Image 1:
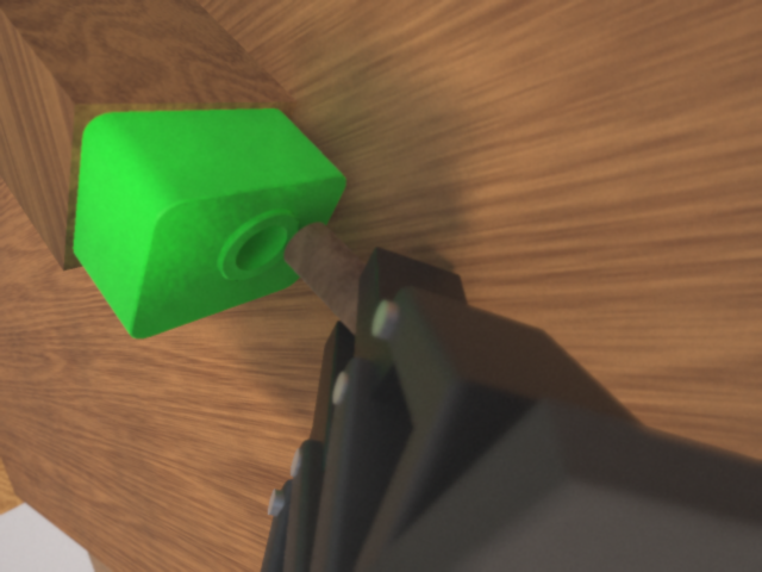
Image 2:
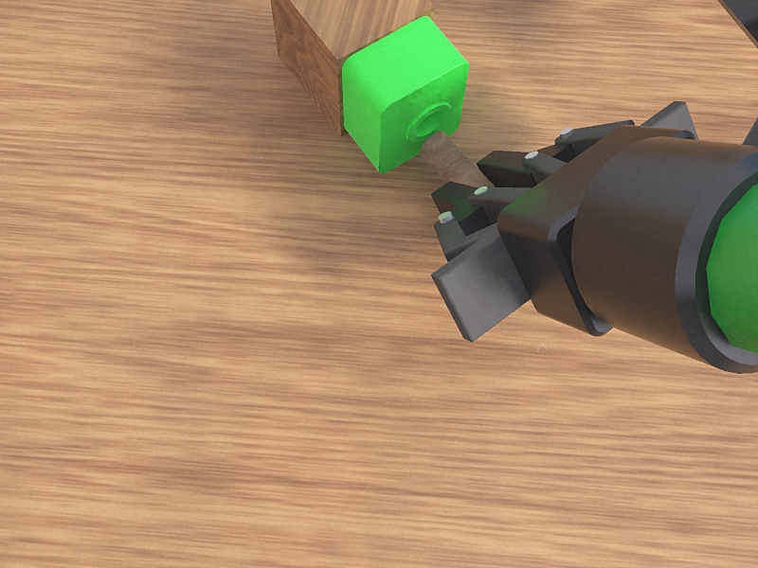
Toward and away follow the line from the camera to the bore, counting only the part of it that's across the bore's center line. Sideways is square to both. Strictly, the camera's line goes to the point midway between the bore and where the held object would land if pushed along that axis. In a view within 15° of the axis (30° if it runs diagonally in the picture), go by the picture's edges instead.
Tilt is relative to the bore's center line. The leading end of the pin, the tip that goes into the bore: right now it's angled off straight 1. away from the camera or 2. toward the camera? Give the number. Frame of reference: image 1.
1

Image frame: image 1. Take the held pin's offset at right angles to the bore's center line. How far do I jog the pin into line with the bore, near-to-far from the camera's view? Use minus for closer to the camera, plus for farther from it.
-6.8 mm

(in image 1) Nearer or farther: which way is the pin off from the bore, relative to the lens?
Farther

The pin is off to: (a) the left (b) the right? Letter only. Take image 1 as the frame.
b

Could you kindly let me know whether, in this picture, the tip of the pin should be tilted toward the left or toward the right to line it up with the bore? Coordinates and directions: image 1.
The tip should be tilted toward the right.

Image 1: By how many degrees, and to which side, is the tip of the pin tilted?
2° to the left

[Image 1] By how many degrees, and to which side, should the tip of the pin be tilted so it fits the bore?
2° to the right
